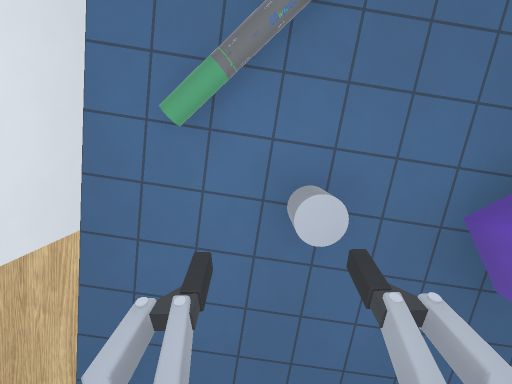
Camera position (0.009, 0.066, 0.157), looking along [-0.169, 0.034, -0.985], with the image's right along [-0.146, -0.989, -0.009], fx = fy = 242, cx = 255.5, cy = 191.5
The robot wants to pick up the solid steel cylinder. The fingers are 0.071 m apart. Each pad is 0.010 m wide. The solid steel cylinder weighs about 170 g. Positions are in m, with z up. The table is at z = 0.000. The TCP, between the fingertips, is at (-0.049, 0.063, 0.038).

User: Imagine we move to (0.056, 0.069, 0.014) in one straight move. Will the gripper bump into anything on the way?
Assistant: Yes.

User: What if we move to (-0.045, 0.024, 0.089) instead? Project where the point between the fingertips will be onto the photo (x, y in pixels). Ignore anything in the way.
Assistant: (416, 306)

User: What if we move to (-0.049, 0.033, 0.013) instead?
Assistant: (323, 235)
